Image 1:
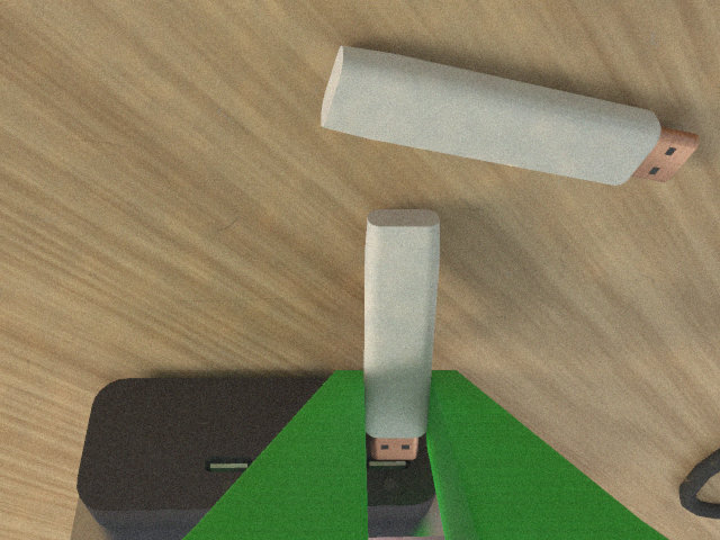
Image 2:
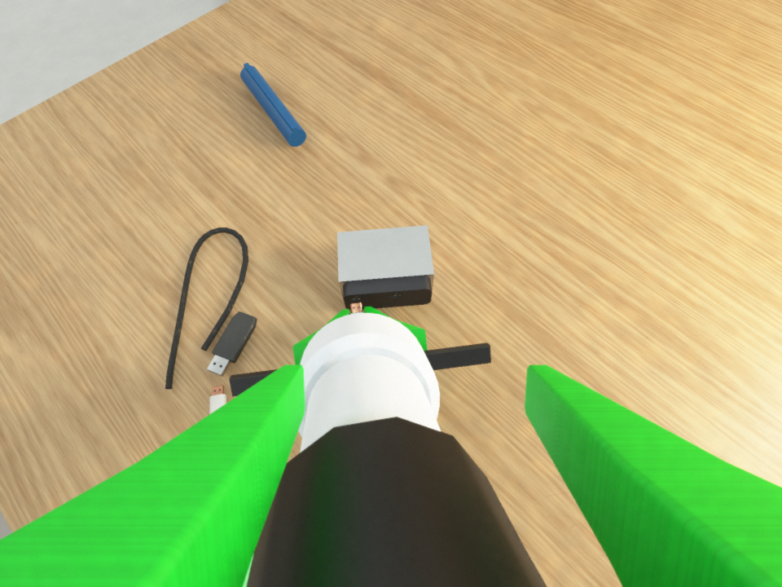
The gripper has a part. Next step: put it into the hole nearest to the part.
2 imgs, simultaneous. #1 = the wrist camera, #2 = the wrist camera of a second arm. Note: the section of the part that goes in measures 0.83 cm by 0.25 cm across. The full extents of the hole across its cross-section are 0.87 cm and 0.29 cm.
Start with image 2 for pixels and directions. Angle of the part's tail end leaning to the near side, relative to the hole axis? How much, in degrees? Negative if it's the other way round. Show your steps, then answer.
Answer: Tip at (355, 303)
10 mm back along its center line: (357, 316)
If it were straight, that would be at (356, 315)
The difference has a component of 2.0 px to the far side
At about 0.58 px/mm, that's 2.0 / 0.58 = 3.4 mm
Its tail end leans asin(3.4 / 10) = 20° that way, so its tip points to the near side
Answer: -20
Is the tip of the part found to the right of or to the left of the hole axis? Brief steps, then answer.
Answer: Tip at (355, 303), hole at (356, 299)
Gap along the axis ≈ 2.8 mm
Pushed straight in, it lands at (355, 299)
Its miss has a component of 1.2 px left
Scale that way ≈ 1.37 px/mm
Offset = 1.2 / 1.37 = 0.9 mm
Answer: Left
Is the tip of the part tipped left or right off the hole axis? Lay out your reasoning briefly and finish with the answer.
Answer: Tip at (355, 303)
10 mm back along its center line: (357, 316)
If it were straight, that would be at (356, 315)
The difference has a component of 1.0 px right
At about 1.39 px/mm, that's 1.0 / 1.39 = 0.7 mm
Its tail end leans asin(0.7 / 10) = 4° that way, so its tip points left
Answer: Left
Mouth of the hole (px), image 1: (387, 461)
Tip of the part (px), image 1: (394, 455)
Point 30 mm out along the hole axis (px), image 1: (407, 382)
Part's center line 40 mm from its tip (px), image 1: (401, 267)
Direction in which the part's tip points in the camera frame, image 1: [0.00, 0.85, 0.53]
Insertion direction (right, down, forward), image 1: [-0.06, 0.61, 0.79]
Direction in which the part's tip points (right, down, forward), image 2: [-0.12, -0.99, 0.12]
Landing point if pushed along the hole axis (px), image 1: (392, 461)
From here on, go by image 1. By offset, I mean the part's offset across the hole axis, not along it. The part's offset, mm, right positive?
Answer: 0.8 mm
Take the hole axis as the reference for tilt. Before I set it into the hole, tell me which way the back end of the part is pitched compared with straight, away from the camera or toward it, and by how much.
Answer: Away from the camera by 19°
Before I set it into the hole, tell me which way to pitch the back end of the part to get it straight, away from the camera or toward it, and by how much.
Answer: Toward the camera by 19°
